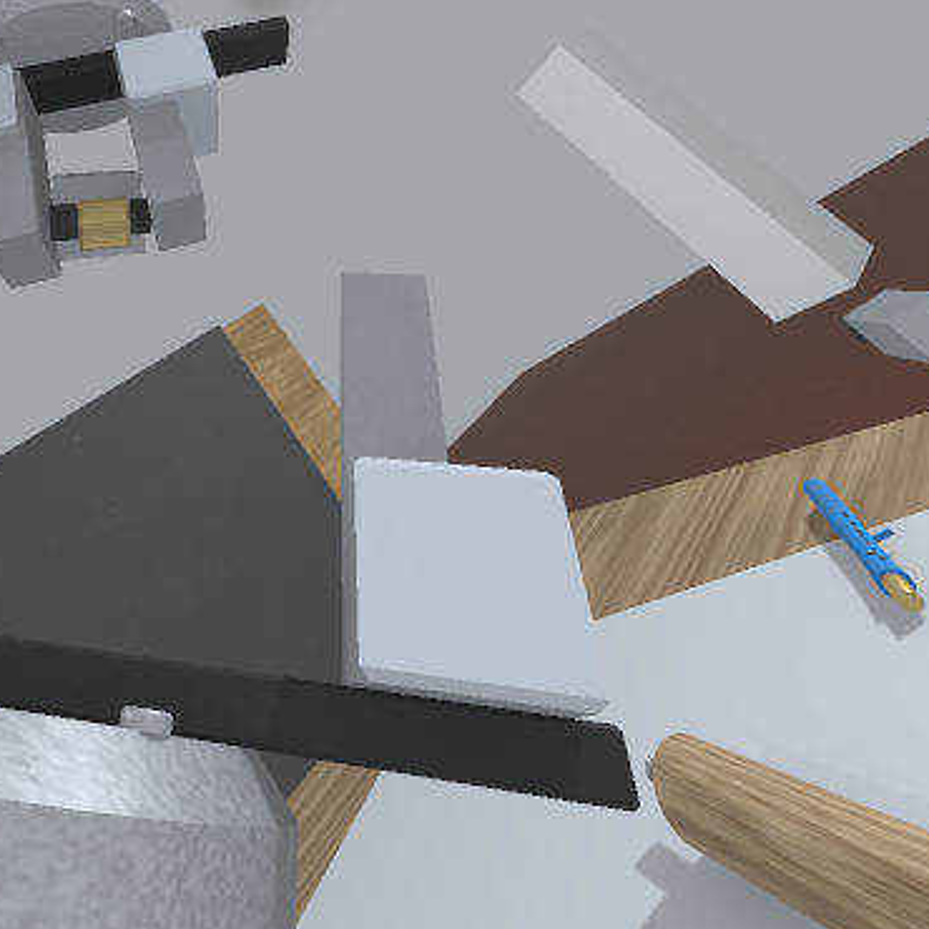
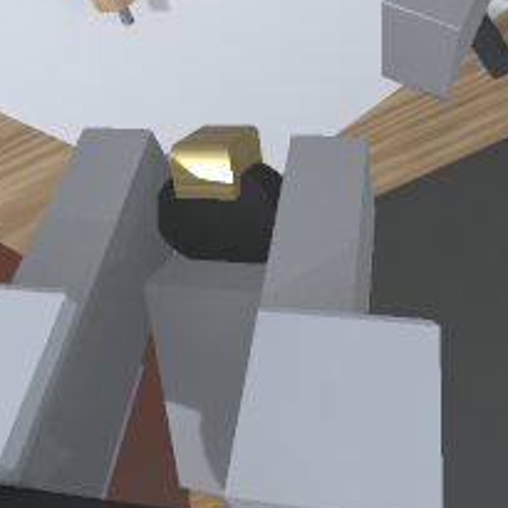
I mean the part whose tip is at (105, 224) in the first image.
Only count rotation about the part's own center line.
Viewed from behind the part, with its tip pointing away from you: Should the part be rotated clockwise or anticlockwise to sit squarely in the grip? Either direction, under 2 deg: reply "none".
Clockwise
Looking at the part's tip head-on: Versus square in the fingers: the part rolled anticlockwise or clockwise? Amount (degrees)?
Clockwise, 10 deg
